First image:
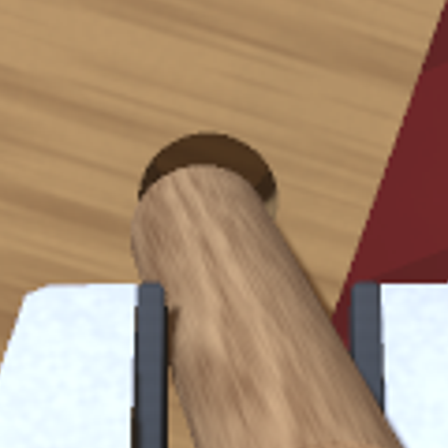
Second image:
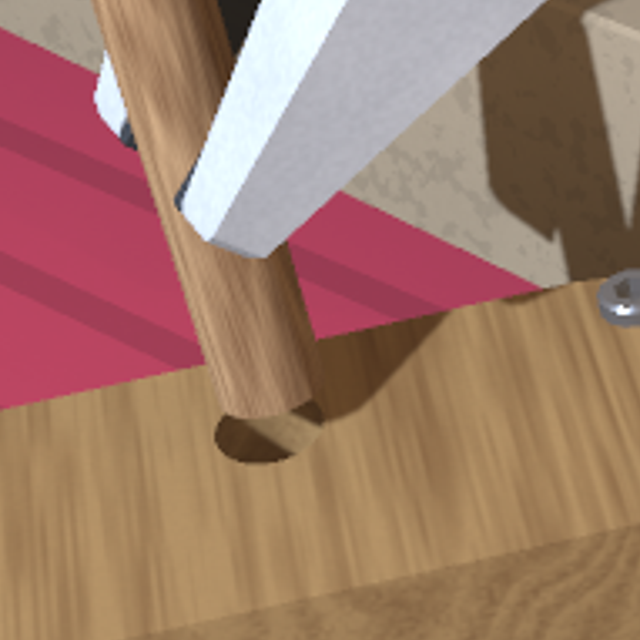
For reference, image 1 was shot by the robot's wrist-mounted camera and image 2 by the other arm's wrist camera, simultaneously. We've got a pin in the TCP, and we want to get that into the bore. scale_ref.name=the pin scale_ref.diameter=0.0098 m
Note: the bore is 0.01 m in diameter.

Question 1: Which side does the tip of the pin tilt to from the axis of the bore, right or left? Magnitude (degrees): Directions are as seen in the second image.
2° right

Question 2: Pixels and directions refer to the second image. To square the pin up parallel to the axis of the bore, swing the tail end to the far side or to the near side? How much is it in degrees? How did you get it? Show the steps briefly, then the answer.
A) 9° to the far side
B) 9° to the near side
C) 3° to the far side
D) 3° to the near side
Tip at (272, 388)
30 mm back along its center line: (178, 81)
If it were straight, that would be at (200, 102)
The difference has a component of 30.6 px to the far side
At about 6.37 px/mm, that's 30.6 / 6.37 = 4.8 mm
Its tail end leans asin(4.8 / 30) = 9° that way, so its tip points to the near side
Answer: B
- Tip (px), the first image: (199, 233)
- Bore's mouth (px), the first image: (208, 200)
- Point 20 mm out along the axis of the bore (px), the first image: (200, 298)
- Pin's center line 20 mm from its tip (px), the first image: (246, 339)
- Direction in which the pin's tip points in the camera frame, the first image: [-0.17, -0.38, 0.91]
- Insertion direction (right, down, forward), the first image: [0.00, -0.39, 0.92]
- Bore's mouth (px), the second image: (269, 427)
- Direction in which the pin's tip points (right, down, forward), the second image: [0.23, 0.83, 0.51]
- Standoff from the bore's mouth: 4.4 mm
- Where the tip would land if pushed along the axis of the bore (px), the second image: (281, 425)
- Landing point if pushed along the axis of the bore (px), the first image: (201, 214)
